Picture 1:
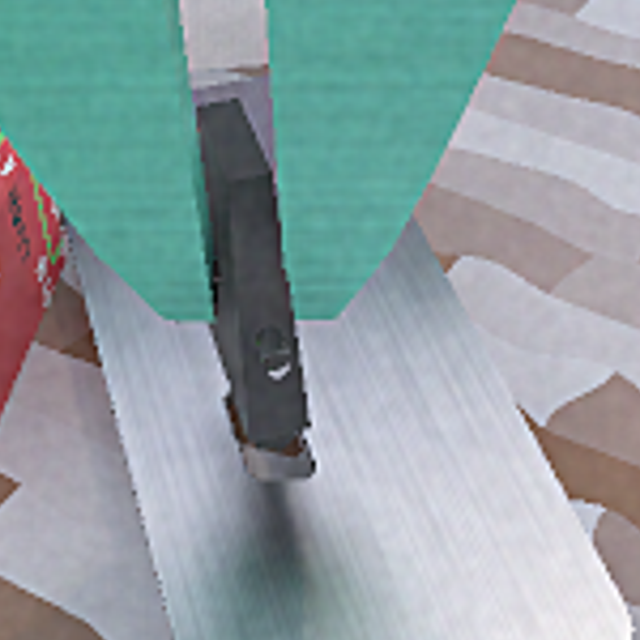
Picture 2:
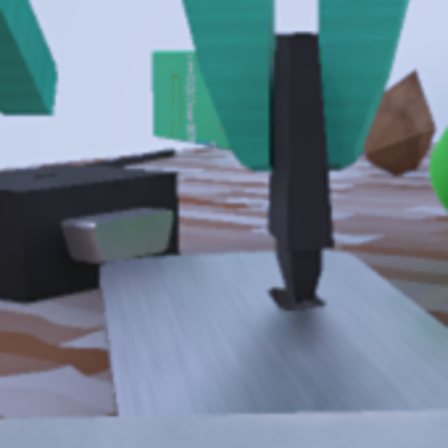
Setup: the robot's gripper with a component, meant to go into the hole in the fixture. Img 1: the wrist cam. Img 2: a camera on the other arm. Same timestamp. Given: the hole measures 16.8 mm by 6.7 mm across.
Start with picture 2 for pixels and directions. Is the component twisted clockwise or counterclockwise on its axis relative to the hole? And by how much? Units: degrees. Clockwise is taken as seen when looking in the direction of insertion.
0.0 deg
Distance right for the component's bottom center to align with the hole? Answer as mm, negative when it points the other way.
-0.5
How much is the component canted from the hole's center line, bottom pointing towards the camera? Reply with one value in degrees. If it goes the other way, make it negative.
-0.2
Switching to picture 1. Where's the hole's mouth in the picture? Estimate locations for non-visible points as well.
[266, 427]
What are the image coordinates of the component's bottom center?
[261, 425]
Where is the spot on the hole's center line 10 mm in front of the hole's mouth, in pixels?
[259, 360]
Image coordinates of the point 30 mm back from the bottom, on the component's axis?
[239, 203]
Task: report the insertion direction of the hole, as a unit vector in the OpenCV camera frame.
[0.03, 0.71, 0.71]
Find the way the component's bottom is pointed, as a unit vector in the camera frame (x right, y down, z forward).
[0.03, 0.71, 0.70]
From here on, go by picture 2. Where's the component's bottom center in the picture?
[300, 296]
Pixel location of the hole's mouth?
[296, 297]
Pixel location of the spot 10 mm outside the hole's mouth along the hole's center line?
[295, 228]
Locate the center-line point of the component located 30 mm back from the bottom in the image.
[297, 85]
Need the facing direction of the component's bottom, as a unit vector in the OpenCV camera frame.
[0.01, 0.99, 0.11]
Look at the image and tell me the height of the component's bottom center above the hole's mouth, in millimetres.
0.2 mm
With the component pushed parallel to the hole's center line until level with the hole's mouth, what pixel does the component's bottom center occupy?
[300, 298]
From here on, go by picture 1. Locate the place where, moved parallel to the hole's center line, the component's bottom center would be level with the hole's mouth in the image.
[261, 426]
